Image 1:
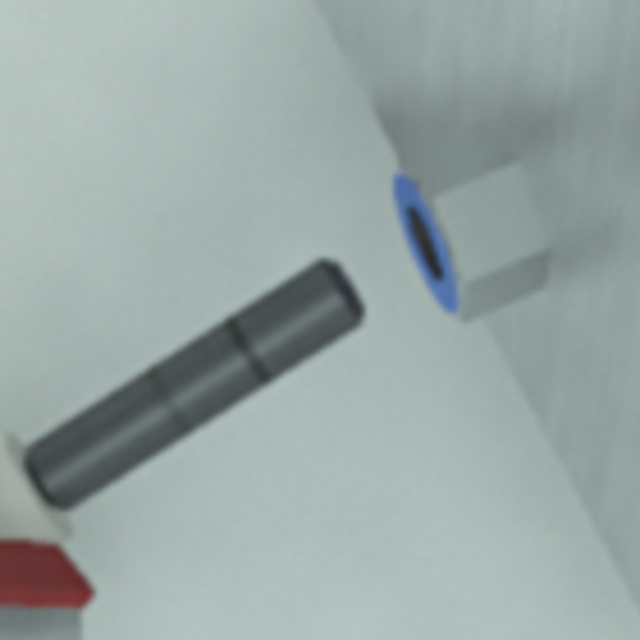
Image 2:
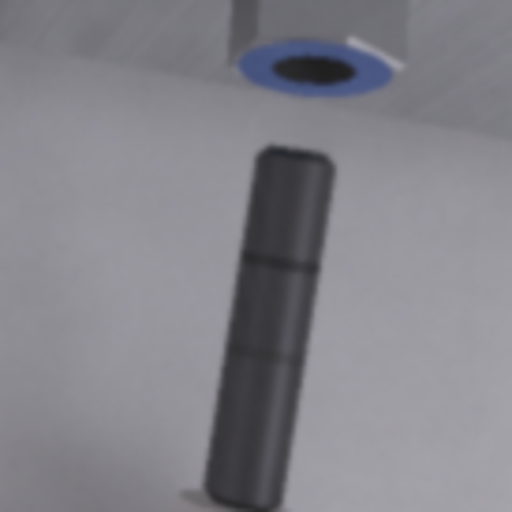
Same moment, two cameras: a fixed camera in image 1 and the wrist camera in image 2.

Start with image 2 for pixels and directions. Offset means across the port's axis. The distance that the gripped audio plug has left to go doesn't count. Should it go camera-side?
Yes.
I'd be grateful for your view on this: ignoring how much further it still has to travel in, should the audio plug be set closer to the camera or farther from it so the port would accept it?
closer
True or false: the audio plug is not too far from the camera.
False
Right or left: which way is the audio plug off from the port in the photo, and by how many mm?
Left, 1 mm
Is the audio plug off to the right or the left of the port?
It's off to the left.
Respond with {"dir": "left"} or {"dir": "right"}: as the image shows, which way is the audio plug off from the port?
{"dir": "left"}
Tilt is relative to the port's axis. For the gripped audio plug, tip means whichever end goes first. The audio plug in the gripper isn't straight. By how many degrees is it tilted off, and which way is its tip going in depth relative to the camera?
18°, tip toward the camera
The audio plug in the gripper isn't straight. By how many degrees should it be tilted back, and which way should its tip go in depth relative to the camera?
18°, tip away from the camera
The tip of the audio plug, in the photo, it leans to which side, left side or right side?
right
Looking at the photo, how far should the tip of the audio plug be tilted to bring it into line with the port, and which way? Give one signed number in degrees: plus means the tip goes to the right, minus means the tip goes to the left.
-5°
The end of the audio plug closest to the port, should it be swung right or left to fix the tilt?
It should be swung left.
